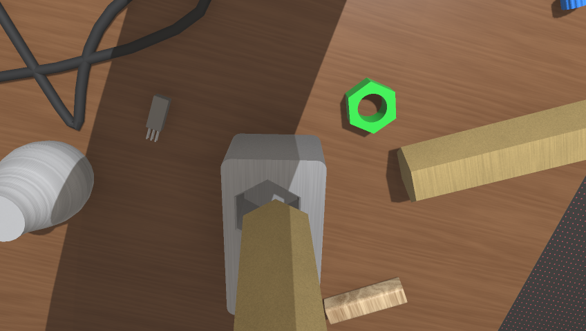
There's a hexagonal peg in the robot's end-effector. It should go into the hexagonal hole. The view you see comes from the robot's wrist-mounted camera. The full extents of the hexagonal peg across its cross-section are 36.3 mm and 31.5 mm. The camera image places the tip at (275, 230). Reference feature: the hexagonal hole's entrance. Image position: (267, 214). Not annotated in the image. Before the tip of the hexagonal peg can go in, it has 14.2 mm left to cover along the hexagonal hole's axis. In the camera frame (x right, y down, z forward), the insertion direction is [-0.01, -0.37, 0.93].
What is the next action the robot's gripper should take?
Tilt the hexagonal peg's rear end 4° left and 5° towards the camera, pivoting on its tip. Move the hexagonal peg 4.9 mm left and 0.8 mm towards the camera. Then push it straight in.
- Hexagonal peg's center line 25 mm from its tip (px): (277, 263)
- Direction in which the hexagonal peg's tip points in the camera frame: [-0.06, -0.46, 0.89]
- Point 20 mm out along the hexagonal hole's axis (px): (265, 233)
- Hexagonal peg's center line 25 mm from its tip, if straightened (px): (273, 259)
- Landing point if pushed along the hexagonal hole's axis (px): (276, 216)
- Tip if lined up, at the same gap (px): (266, 227)
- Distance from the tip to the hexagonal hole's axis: 4.9 mm
